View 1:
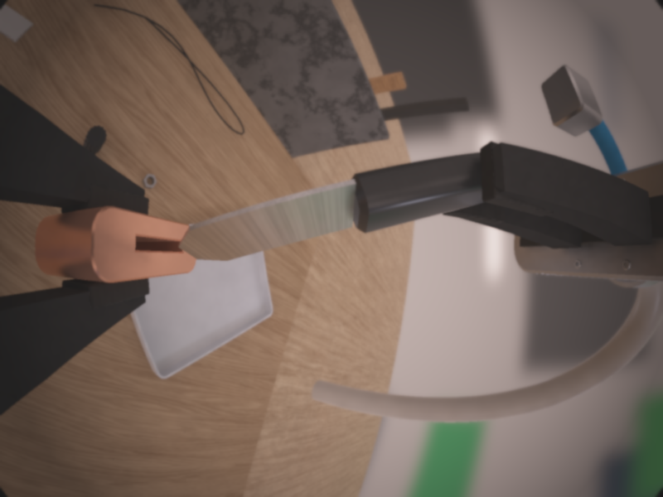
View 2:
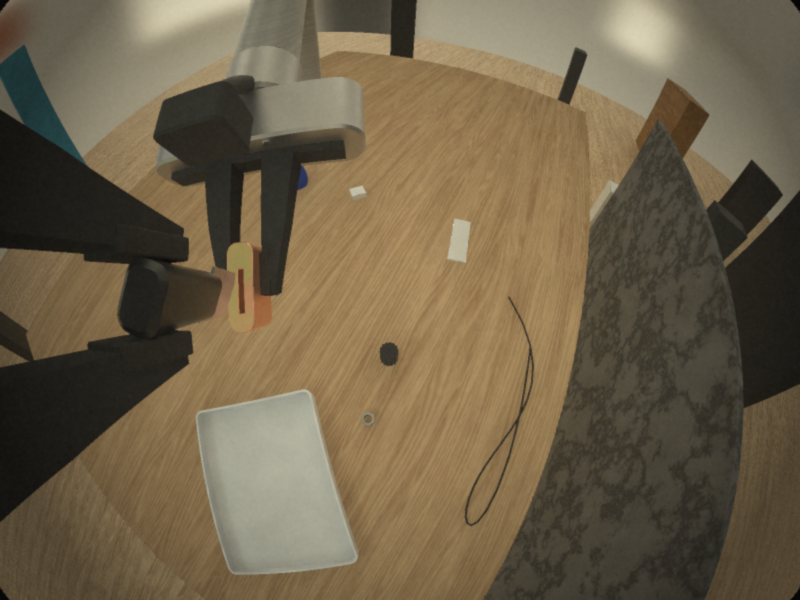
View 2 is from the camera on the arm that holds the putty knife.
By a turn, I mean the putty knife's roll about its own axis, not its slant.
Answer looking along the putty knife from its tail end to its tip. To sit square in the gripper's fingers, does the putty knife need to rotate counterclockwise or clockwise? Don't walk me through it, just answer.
Counterclockwise
